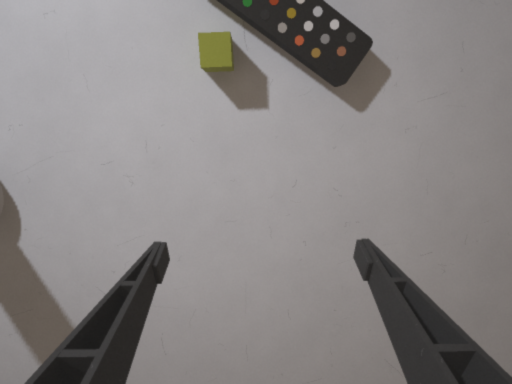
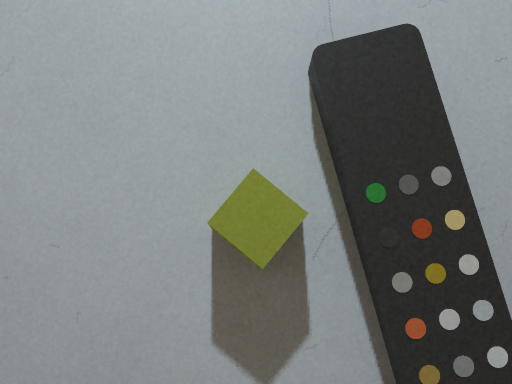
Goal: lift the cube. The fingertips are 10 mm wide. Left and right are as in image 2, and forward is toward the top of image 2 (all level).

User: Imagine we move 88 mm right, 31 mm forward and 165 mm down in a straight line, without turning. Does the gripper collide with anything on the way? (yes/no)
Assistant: yes
